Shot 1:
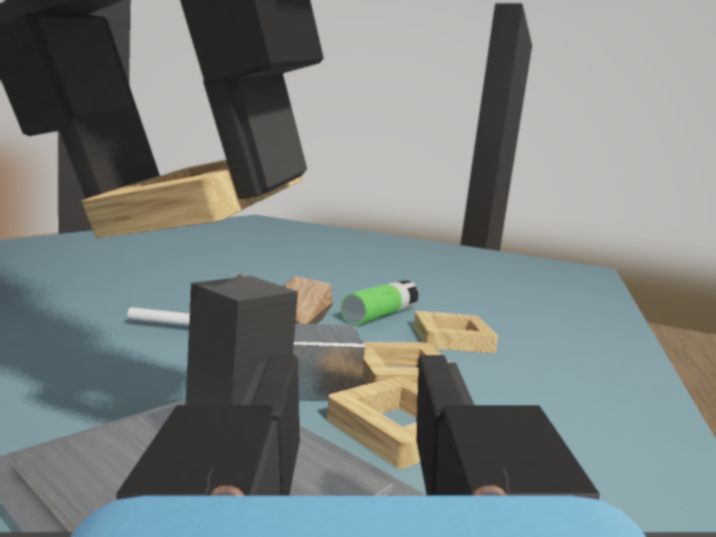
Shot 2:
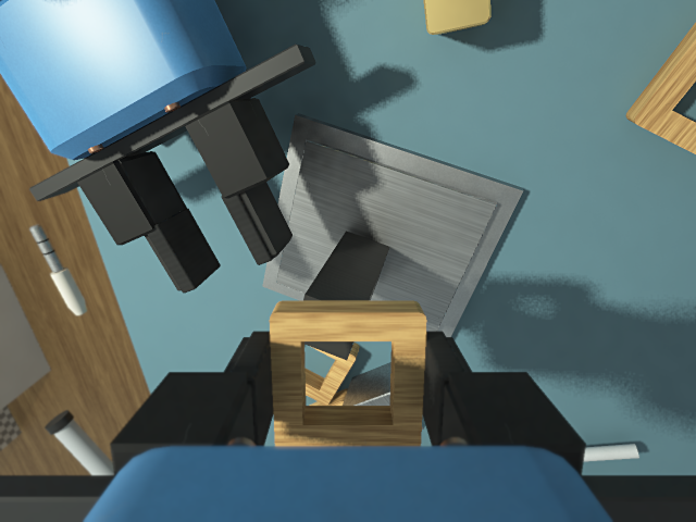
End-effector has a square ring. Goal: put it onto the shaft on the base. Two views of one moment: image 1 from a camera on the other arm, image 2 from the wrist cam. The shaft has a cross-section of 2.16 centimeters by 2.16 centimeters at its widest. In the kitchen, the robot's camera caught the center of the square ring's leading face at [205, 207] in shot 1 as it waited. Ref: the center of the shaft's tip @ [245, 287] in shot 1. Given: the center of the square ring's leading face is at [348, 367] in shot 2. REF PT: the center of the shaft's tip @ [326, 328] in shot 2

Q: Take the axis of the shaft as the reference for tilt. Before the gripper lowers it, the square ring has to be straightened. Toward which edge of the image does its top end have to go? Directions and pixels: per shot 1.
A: Right
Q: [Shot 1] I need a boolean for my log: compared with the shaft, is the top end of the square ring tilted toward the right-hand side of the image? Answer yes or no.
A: no
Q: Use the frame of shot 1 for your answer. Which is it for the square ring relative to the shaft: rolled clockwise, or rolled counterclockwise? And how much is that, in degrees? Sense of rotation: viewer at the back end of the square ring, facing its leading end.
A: Counterclockwise, 17 degrees
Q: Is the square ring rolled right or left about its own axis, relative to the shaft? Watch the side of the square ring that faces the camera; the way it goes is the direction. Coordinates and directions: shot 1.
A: Right
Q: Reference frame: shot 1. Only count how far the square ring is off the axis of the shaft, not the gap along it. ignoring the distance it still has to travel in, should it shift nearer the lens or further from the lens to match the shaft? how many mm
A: nearer the lens, 6 mm
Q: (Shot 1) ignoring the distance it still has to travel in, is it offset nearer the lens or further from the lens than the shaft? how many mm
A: further from the lens, 6 mm
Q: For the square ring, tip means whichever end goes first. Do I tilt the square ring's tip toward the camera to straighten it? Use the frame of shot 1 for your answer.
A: Yes.
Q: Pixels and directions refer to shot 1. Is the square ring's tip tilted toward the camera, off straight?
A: No.
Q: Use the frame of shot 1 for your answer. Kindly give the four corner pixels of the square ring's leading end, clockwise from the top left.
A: [92, 239], [195, 198], [305, 179], [219, 221]
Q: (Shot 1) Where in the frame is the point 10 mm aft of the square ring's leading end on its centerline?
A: [194, 173]
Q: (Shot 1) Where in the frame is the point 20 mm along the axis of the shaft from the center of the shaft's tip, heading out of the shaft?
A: [249, 217]
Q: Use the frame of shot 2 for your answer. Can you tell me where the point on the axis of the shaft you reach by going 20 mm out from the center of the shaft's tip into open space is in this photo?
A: [308, 364]
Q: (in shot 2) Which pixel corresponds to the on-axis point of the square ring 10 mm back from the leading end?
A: [348, 383]
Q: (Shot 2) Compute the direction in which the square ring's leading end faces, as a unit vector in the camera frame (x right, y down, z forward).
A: [0.00, -0.23, 0.97]
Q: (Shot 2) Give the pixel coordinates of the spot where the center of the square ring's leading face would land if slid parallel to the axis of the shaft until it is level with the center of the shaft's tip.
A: [363, 327]
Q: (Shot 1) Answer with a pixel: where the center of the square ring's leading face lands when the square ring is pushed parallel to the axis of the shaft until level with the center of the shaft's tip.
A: [201, 279]
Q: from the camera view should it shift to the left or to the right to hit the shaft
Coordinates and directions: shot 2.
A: to the left
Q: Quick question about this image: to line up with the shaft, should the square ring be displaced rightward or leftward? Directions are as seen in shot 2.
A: It should be displaced leftward.
